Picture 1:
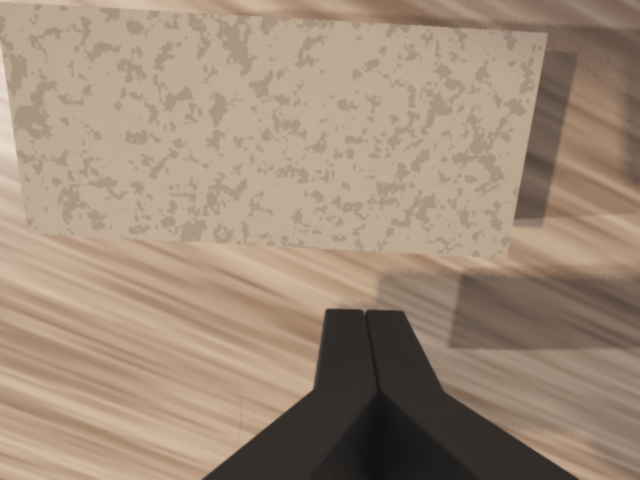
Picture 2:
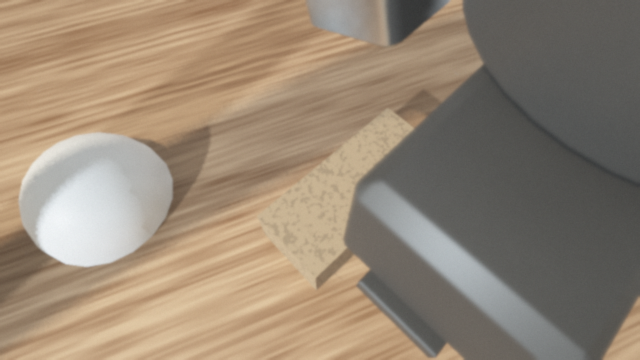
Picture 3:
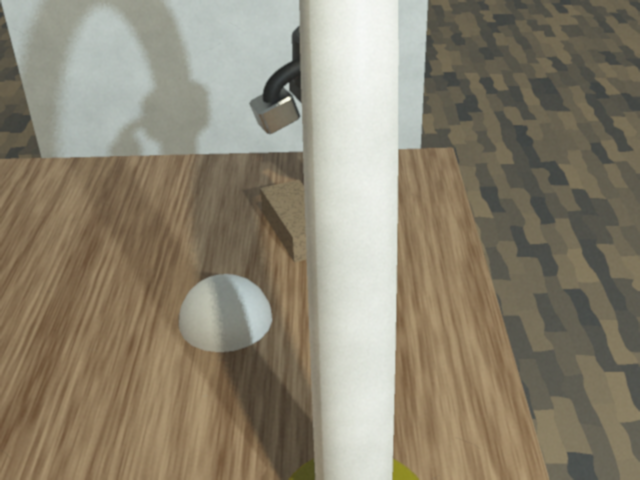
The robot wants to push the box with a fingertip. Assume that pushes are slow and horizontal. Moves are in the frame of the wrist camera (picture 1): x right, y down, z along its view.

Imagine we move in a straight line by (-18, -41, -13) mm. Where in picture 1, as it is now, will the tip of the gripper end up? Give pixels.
(270, 154)

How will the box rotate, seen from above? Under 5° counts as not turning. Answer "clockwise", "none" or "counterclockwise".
none
